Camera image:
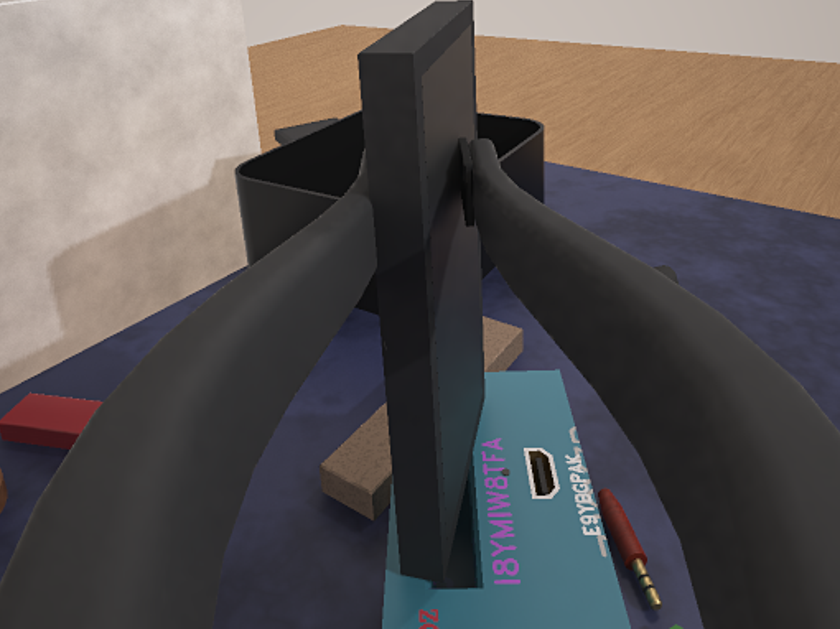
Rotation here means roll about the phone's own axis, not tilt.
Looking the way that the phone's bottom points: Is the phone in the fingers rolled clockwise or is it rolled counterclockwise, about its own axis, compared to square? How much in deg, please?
13.8° clockwise

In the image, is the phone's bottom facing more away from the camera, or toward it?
away

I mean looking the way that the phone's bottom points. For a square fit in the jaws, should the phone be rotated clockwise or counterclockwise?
counterclockwise

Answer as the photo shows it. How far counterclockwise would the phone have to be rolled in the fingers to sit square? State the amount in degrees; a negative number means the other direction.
+13.8

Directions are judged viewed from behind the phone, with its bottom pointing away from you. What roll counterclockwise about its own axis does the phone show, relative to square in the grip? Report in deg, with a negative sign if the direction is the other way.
-13.8
